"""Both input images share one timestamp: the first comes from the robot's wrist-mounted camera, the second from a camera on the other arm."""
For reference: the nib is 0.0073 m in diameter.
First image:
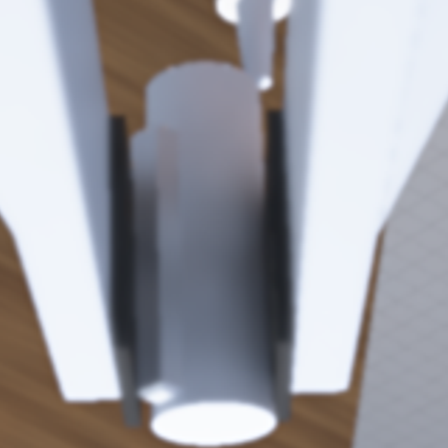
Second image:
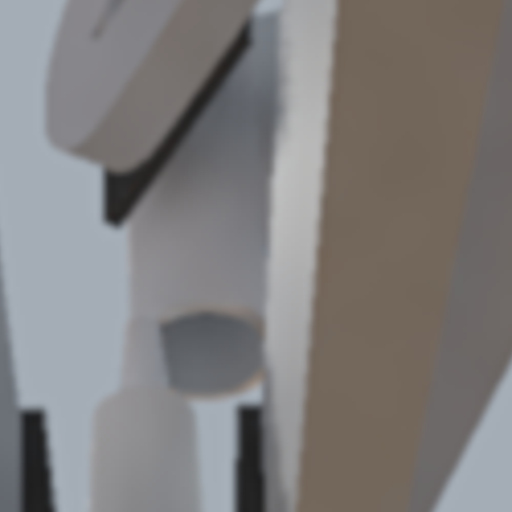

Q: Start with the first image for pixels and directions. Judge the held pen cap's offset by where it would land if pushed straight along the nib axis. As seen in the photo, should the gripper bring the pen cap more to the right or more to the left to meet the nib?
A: It should bring it more to the right.
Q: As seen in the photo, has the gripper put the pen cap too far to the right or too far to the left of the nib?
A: It has put it too far to the left.
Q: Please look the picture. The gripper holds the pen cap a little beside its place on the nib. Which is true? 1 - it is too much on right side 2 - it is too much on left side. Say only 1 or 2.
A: 2
